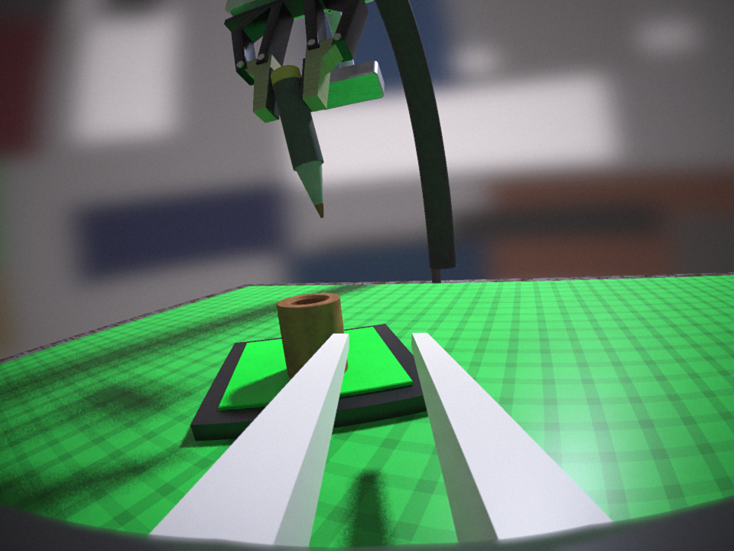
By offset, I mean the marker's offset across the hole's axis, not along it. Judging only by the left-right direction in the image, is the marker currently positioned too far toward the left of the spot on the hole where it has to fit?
No

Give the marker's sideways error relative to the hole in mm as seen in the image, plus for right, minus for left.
+12 mm

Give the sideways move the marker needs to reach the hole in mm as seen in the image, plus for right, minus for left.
-12 mm

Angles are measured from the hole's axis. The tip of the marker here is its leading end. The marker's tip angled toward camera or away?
toward

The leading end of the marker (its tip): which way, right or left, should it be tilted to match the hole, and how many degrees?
Left, 9.2°

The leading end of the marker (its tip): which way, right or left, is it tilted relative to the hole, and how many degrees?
Right, 9.2°

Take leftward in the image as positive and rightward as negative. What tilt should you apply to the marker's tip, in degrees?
9.2°
